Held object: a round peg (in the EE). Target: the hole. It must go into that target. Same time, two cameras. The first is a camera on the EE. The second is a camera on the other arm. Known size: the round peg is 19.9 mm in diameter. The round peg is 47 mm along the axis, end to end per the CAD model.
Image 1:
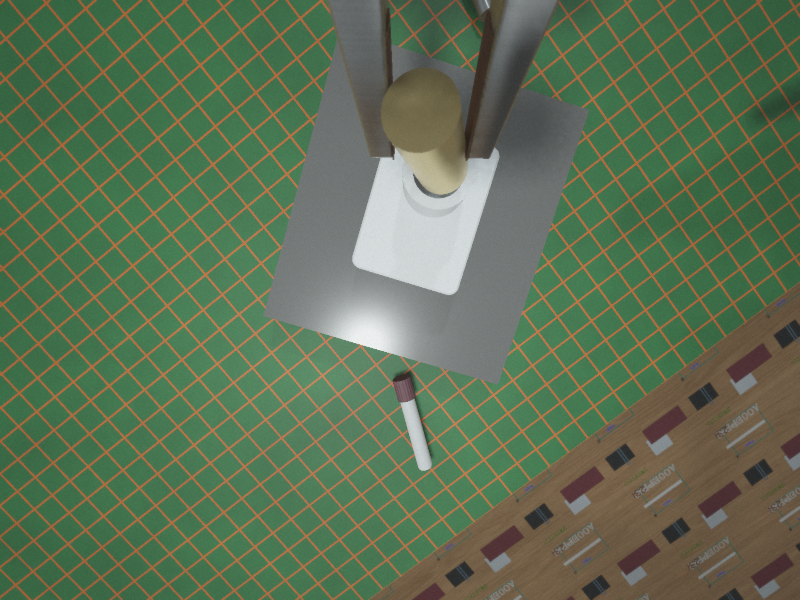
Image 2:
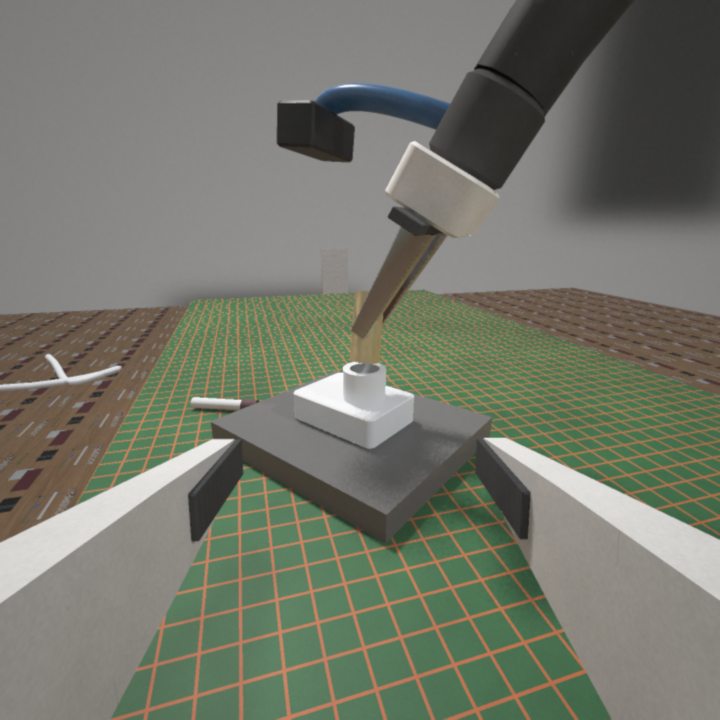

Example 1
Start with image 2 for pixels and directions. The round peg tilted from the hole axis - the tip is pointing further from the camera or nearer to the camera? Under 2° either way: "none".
Nearer
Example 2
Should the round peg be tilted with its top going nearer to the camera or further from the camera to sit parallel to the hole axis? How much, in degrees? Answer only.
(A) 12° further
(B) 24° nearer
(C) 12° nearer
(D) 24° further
C
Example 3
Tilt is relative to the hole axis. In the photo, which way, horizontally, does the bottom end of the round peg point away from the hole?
Left
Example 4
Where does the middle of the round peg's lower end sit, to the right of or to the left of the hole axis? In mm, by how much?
0.3 mm left
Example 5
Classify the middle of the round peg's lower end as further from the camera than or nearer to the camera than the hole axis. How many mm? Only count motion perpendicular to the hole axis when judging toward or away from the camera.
0.8 mm nearer
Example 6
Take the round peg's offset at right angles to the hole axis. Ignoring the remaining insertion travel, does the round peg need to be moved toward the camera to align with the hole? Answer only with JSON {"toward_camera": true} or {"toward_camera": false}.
{"toward_camera": false}
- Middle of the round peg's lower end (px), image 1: (442, 168)
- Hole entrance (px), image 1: (438, 172)
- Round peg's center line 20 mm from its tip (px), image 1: (435, 149)
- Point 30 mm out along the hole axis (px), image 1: (447, 143)
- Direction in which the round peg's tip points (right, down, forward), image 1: [0.20, -0.09, 0.98]
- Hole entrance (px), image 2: (364, 368)
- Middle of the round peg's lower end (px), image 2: (364, 361)
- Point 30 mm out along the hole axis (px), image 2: (364, 325)
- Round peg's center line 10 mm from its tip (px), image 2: (365, 346)
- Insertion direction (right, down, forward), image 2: [0.00, 0.95, 0.32]
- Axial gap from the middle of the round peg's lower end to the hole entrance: 5.2 mm
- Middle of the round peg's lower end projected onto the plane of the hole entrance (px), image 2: (364, 368)
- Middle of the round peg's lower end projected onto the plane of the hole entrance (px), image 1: (440, 172)
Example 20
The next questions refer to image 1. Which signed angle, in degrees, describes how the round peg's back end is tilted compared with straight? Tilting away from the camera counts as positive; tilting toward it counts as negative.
-4°
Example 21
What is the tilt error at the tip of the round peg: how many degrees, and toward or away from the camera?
4° away from the camera
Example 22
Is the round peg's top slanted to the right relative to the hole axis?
No
